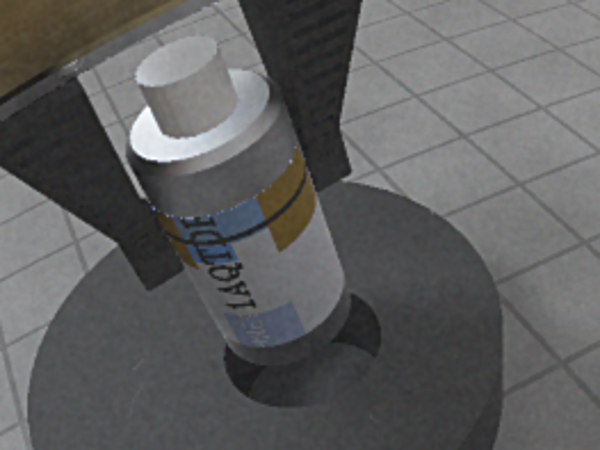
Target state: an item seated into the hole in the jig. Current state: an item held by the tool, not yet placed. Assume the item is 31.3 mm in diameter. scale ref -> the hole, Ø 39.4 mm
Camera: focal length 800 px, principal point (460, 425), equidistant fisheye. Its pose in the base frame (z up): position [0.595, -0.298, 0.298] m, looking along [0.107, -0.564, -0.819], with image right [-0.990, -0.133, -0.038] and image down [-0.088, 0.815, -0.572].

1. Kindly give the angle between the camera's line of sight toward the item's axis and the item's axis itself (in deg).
44 degrees

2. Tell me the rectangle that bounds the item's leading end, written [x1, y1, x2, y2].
[234, 273, 344, 363]

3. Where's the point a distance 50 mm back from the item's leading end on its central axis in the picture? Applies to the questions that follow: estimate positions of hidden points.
(216, 154)

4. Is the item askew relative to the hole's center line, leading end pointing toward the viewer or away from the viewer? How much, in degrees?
away, 2 degrees

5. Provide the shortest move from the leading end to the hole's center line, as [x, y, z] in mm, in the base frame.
[-1.4, -0.1, 0.0]

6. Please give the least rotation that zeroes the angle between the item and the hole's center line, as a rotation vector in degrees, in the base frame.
[4, -4, 0]

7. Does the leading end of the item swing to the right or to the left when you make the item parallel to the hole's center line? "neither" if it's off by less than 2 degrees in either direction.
left

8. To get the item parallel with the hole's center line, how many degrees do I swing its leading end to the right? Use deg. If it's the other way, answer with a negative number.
-6

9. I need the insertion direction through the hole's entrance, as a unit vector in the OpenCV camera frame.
[0.04, 0.57, 0.82]

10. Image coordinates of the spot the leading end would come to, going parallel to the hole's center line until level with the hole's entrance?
(296, 342)

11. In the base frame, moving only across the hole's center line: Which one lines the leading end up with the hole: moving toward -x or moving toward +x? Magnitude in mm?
-x, 1 mm

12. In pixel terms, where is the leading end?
(288, 316)

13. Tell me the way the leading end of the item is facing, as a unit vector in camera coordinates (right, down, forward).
[0.12, 0.52, 0.85]

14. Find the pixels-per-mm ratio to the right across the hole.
4.1

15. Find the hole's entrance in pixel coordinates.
(301, 342)
